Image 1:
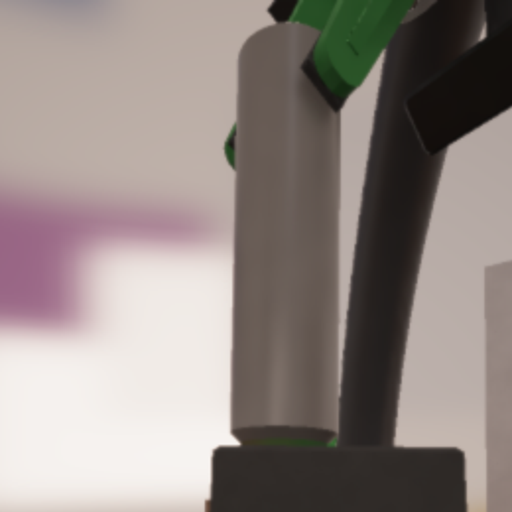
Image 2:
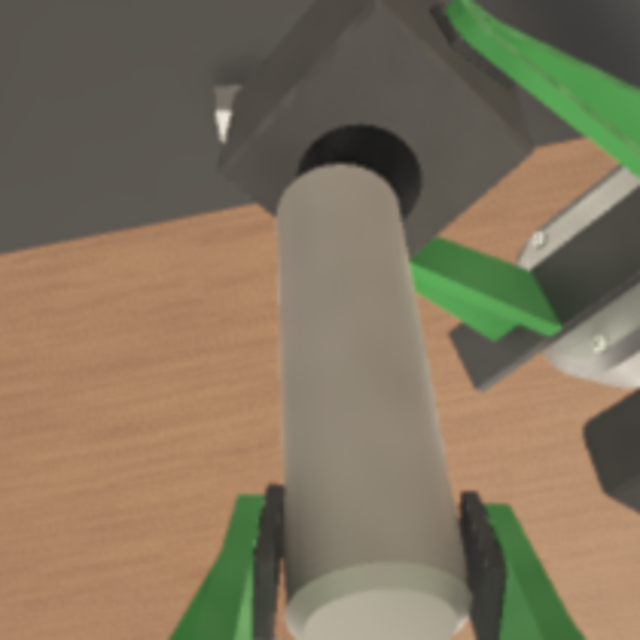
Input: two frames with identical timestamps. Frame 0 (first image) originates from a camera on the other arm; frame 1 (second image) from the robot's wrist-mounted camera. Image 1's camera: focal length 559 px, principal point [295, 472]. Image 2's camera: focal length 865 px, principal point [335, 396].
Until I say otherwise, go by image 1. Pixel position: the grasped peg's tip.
[283, 444]

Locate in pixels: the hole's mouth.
[308, 465]

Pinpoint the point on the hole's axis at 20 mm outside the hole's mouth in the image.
[309, 366]

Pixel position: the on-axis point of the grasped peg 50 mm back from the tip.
[287, 197]

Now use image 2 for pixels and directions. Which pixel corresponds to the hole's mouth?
[358, 183]

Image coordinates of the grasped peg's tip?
[337, 212]

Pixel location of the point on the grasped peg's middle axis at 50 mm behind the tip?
[359, 428]

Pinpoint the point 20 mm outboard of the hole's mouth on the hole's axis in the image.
[359, 247]

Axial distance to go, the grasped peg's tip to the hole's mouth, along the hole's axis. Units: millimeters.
4 mm

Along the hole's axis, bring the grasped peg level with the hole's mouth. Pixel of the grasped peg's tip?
[337, 199]

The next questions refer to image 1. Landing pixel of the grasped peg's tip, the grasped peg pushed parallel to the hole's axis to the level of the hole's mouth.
[283, 465]

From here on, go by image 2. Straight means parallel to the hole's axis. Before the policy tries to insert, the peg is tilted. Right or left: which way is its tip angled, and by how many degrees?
Left, 4 degrees

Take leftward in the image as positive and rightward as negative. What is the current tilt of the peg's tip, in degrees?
4°

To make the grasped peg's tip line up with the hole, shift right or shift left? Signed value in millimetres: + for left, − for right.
-4

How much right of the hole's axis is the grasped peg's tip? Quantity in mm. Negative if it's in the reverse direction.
-4

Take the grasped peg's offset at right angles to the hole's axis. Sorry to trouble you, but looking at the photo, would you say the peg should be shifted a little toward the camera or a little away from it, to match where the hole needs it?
toward

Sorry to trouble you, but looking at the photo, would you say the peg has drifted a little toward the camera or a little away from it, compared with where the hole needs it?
away

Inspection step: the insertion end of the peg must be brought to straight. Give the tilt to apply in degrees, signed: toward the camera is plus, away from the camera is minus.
-4°

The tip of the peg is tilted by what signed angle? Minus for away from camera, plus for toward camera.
+4°
